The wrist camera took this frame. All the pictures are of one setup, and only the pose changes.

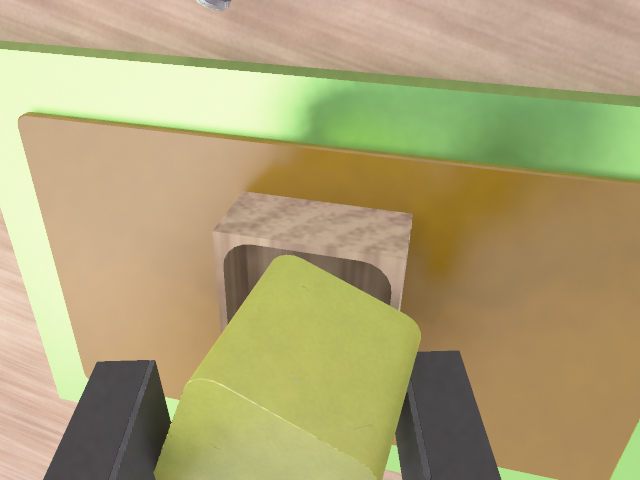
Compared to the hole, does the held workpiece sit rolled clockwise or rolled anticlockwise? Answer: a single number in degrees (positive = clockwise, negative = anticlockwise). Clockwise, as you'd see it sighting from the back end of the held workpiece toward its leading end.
20

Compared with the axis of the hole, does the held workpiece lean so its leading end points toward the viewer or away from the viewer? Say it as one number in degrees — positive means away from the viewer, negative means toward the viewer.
-4

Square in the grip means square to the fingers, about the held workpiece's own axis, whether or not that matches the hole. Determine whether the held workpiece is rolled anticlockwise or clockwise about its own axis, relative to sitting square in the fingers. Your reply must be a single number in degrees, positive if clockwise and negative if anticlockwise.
23

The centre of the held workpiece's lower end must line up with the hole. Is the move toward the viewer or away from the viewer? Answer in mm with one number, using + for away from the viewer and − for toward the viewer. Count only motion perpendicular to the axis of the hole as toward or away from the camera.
1.1

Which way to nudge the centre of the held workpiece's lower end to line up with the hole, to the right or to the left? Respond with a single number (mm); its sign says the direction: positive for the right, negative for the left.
-2.8

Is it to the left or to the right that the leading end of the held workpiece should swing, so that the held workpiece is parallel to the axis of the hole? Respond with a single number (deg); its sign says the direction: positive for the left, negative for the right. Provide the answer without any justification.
5

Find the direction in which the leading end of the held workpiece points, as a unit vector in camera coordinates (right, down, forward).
[0.33, -0.53, 0.78]

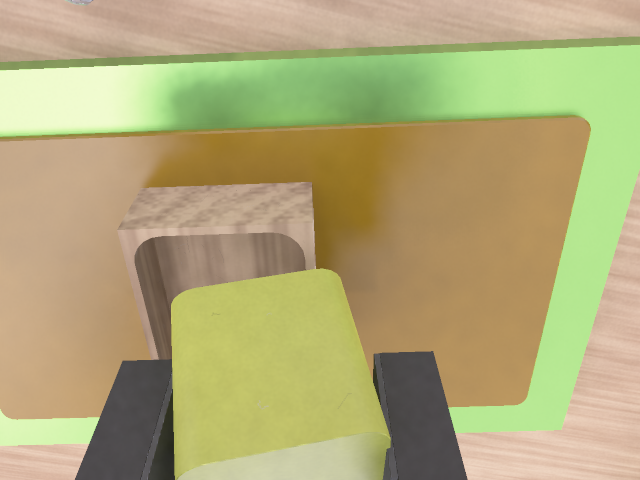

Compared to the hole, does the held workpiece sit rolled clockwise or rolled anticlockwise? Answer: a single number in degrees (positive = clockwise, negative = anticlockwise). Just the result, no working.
0

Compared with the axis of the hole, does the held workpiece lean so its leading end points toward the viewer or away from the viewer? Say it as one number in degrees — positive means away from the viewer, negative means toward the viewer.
-10

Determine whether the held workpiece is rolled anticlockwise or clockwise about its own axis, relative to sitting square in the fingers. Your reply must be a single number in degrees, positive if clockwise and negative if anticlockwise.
1

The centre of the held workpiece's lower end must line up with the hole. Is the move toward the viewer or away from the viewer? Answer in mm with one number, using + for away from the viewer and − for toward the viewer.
1.4

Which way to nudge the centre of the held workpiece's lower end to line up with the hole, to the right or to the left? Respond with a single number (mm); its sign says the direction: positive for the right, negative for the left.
-7.8

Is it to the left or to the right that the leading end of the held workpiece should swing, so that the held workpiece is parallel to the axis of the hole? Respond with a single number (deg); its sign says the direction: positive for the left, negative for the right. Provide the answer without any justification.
-13

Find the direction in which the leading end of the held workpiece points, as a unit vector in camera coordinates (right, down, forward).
[-0.20, -0.69, 0.70]

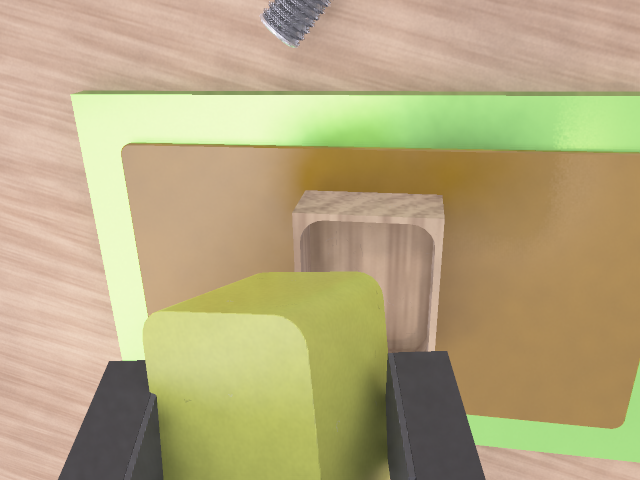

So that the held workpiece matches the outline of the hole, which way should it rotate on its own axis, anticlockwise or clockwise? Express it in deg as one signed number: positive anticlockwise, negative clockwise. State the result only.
-9

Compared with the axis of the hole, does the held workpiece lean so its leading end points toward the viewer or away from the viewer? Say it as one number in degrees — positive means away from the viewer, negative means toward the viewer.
10

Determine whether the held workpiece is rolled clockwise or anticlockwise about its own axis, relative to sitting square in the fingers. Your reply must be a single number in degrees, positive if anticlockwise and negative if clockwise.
4

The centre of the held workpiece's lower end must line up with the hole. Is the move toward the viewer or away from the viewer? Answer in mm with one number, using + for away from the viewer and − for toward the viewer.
1.2

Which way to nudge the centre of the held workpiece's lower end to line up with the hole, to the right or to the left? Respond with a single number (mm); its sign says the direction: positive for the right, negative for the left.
6.7

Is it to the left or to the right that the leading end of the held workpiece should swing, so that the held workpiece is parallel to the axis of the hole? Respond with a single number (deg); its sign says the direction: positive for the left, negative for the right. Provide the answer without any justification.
19

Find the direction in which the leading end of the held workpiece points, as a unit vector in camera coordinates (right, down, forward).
[0.45, -0.15, 0.88]

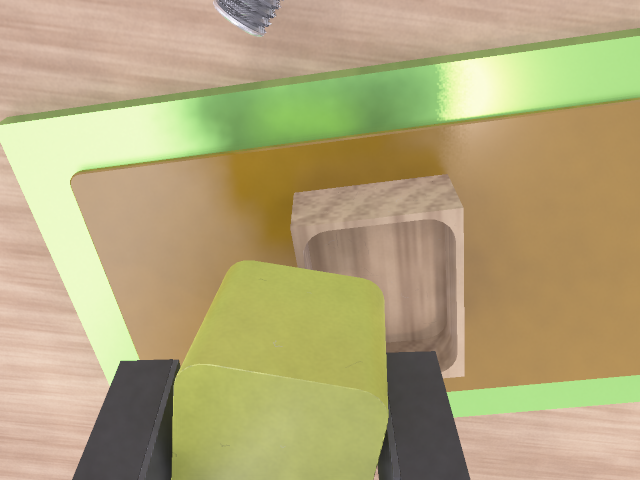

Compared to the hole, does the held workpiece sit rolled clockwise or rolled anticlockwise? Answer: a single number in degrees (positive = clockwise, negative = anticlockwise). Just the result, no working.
15

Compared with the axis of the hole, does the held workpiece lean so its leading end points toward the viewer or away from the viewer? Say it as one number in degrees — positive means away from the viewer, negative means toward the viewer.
5

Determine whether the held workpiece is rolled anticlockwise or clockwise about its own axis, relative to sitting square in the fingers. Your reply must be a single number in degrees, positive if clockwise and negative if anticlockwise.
10

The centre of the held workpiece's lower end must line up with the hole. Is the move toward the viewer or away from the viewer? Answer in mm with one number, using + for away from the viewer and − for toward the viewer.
2.6

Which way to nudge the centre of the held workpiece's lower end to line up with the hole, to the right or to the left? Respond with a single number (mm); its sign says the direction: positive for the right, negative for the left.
20.2

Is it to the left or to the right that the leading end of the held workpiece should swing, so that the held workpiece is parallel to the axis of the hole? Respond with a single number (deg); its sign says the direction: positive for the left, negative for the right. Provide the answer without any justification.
4

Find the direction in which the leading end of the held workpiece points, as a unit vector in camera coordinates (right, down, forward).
[0.10, -0.43, 0.90]

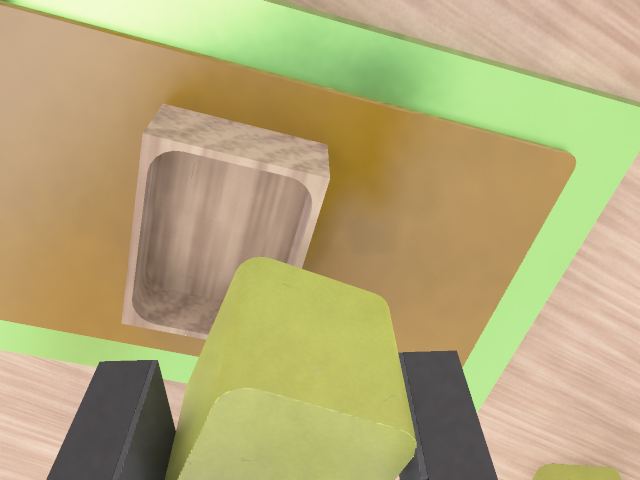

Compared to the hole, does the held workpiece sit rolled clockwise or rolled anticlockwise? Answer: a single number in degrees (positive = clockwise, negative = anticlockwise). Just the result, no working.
8

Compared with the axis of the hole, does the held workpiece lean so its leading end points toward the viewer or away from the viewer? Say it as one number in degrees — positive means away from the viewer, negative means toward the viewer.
0

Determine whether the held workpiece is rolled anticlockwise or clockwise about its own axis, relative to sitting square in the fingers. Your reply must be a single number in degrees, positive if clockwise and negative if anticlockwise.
25

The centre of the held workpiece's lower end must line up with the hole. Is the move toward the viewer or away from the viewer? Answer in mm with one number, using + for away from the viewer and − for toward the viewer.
-10.2

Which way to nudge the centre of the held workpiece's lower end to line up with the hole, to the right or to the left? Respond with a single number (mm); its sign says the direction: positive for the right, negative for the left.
-16.3

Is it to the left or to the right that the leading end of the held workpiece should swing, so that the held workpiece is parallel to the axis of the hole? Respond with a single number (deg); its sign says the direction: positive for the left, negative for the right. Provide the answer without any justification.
0

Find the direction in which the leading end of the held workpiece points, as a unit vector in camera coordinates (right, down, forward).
[-0.02, -0.54, 0.84]

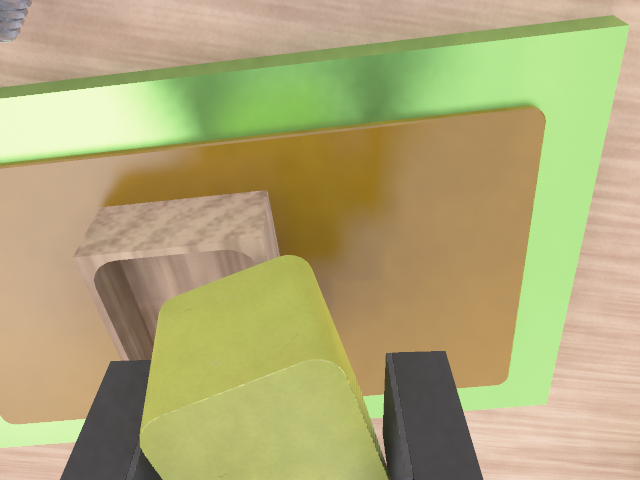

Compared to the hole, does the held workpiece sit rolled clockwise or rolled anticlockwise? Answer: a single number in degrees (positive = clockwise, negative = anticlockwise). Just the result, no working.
-12

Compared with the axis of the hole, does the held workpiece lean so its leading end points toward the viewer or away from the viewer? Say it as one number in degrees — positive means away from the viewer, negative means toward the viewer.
12

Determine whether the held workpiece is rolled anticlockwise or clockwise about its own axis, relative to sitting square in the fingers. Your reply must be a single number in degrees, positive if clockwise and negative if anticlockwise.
-17

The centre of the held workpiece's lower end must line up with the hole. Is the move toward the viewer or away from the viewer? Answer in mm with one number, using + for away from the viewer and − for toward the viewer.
3.8

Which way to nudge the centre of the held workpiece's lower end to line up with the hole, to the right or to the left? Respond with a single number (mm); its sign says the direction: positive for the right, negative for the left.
-15.2

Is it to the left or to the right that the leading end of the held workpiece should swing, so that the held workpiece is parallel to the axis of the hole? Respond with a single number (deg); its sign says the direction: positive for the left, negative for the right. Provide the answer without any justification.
-6

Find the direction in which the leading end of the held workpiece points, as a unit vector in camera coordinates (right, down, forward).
[-0.16, -0.44, 0.88]
